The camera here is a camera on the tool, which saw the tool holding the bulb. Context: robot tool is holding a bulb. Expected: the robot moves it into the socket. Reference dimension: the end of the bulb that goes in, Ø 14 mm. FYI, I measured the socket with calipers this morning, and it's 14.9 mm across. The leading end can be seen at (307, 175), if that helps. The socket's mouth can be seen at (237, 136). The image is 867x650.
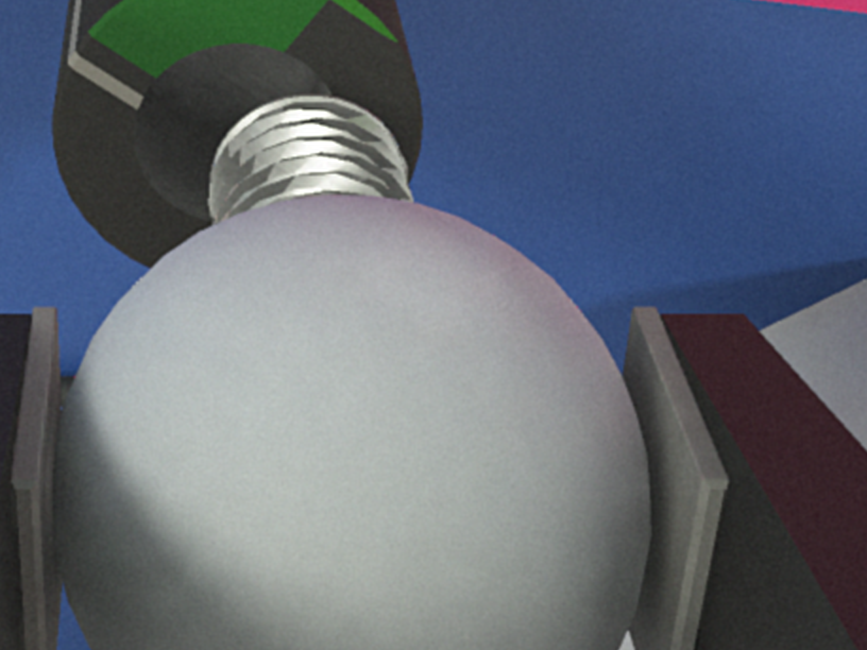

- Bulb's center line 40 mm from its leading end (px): (359, 599)
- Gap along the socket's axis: 3 mm
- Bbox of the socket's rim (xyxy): [133, 43, 341, 224]
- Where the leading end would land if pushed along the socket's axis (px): (304, 154)
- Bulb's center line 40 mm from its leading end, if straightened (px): (360, 599)
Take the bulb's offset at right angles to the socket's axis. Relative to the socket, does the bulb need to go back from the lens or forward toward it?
Forward toward the lens, 2 mm.
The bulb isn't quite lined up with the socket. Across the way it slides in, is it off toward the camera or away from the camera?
away
